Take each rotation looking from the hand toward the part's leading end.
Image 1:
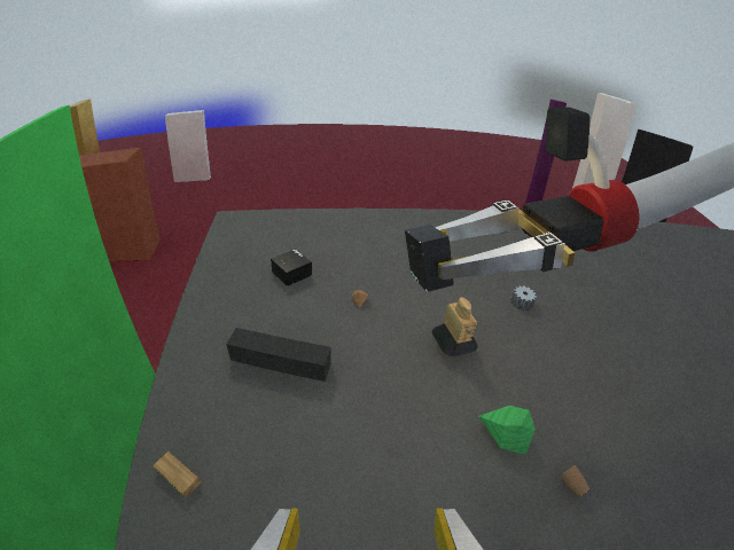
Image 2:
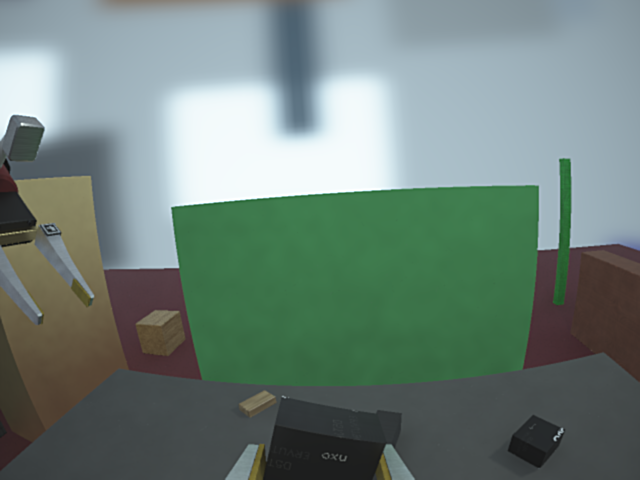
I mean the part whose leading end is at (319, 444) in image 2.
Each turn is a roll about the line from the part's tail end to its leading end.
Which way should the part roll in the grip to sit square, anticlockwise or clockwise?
anticlockwise
